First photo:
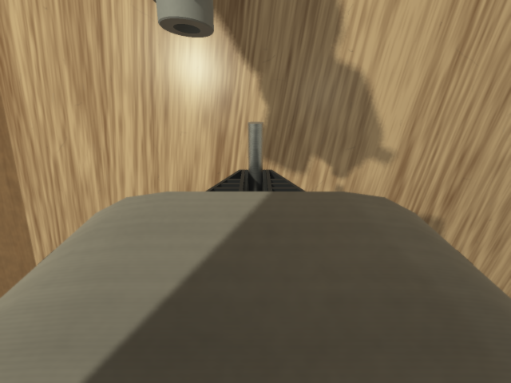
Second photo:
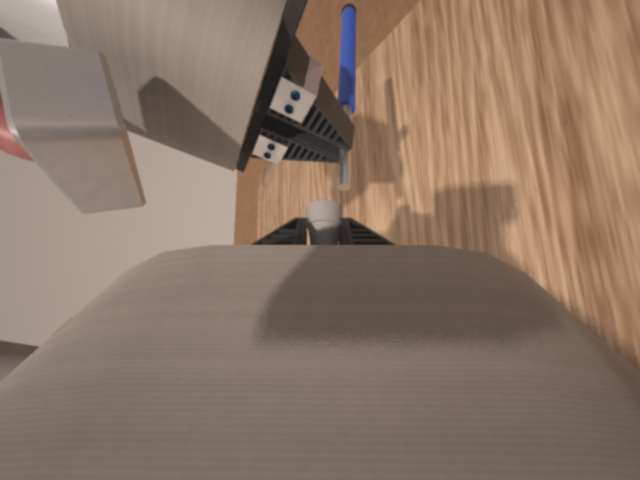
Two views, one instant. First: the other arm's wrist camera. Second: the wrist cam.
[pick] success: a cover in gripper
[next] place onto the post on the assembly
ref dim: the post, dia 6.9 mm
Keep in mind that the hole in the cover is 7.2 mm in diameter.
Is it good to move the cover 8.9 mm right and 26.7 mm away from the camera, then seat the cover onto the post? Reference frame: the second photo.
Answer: No. Tilt the cover's rear end 3 deg left and 5 deg toward the camera, pivoting on its leading end. Then make that move, and guide it straight on.
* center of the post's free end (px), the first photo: [255, 122]
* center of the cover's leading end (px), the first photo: [187, 29]
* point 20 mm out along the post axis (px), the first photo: [255, 68]
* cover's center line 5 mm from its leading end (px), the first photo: [185, 6]
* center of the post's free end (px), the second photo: [344, 187]
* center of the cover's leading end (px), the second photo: [324, 207]
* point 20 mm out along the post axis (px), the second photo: [343, 220]
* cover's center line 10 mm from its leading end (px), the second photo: [324, 230]
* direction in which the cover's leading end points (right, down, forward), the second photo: [0.00, -0.95, 0.30]
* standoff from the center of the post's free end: 27.7 mm
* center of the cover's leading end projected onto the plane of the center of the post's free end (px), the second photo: [327, 153]
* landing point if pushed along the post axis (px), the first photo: [199, 131]

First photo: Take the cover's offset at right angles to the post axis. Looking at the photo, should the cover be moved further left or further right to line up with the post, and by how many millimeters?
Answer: Further right, 21.4 mm

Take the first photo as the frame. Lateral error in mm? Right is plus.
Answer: -21.4 mm
